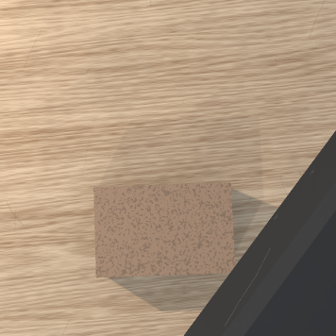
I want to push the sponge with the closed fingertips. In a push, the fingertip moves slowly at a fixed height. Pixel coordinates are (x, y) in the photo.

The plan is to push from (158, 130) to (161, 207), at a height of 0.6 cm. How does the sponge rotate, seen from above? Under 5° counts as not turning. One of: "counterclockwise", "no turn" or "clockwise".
no turn
